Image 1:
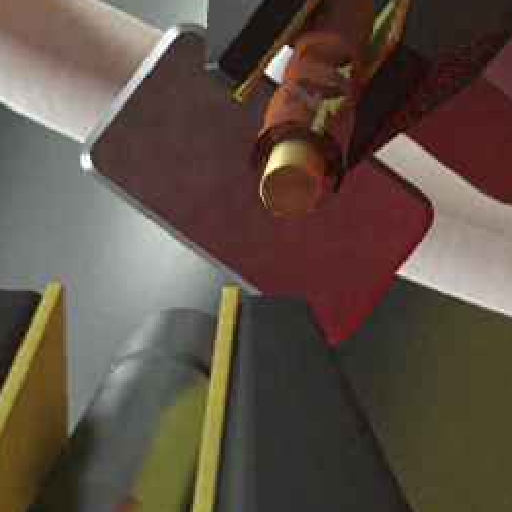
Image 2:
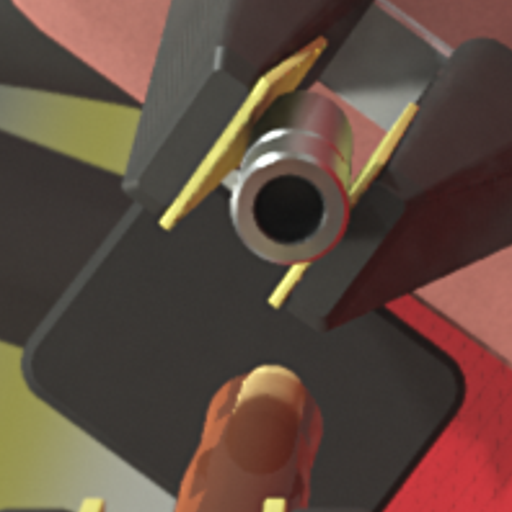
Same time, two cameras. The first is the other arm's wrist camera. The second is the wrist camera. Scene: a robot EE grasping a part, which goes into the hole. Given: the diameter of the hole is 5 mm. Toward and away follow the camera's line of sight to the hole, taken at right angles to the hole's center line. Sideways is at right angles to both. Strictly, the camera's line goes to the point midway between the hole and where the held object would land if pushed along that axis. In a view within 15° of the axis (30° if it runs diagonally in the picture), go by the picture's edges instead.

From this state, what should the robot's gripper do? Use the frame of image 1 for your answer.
Tilt the part's rear end 3 degrees right, pivoting on its leading end. Move the part 1.5 mm left and 9.4 mm away from the camera. Then push it straight in.
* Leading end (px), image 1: (289, 191)
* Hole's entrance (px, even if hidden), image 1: (186, 365)
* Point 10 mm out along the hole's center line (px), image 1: (215, 305)
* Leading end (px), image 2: (272, 395)
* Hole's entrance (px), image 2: (290, 210)
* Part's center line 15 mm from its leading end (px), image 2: (248, 484)
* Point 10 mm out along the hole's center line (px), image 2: (283, 248)
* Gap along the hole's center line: 13.5 mm
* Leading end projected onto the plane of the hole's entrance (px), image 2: (282, 330)
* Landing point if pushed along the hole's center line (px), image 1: (260, 258)
